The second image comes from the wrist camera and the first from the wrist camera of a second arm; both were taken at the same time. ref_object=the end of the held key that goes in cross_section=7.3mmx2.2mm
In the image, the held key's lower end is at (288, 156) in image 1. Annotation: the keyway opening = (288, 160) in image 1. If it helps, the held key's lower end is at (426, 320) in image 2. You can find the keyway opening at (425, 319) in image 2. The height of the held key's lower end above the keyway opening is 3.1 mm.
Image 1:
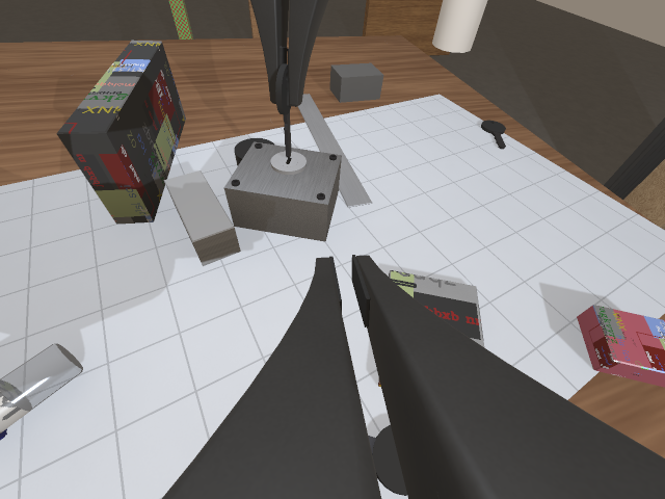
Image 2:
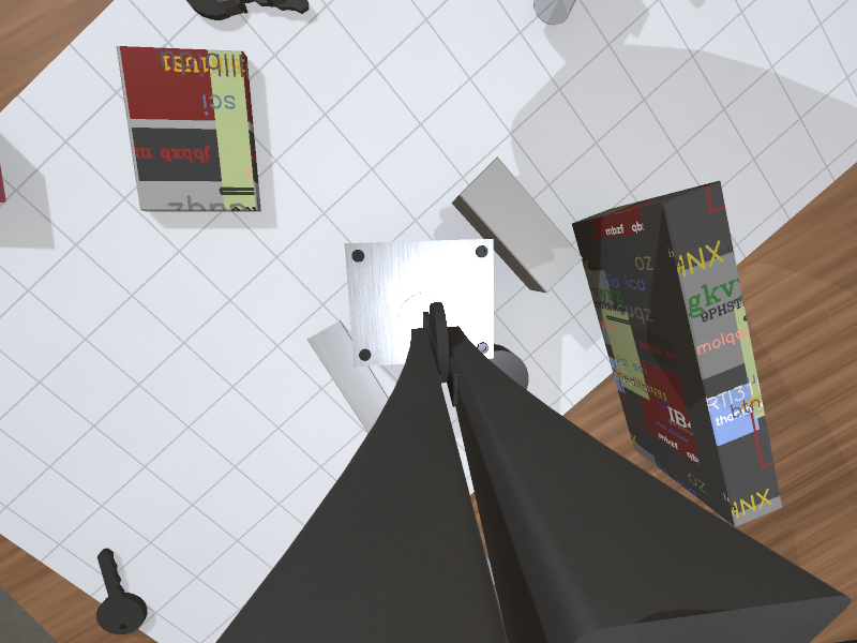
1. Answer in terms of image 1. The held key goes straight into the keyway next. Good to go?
Yes. It's lined up and straight, so guide it straight in.

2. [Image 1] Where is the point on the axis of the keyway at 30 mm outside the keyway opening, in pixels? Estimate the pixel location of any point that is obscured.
(286, 117)

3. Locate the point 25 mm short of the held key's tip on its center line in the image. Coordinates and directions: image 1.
(286, 120)

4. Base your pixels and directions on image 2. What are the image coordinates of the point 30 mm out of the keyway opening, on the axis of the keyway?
(433, 332)

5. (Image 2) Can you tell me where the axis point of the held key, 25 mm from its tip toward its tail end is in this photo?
(432, 331)

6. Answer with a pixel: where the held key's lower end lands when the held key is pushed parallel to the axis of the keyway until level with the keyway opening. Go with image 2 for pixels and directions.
(425, 319)

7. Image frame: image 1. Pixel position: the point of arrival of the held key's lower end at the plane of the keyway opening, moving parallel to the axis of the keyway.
(288, 161)
